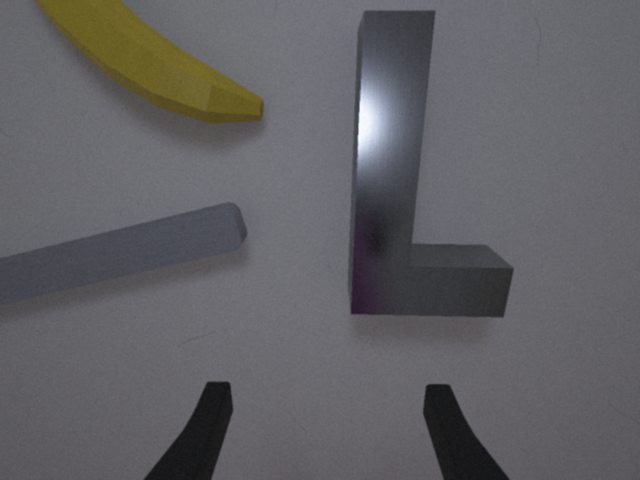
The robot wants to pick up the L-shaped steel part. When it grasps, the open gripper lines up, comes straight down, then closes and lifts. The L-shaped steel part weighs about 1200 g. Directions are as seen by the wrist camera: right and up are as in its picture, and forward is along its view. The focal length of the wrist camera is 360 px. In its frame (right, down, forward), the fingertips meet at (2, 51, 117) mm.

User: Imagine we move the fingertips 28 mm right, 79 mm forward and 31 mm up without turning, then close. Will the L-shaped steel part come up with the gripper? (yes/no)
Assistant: no

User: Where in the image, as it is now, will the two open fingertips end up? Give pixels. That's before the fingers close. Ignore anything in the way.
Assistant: (318, 276) and (432, 276)

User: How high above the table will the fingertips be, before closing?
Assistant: 13 mm
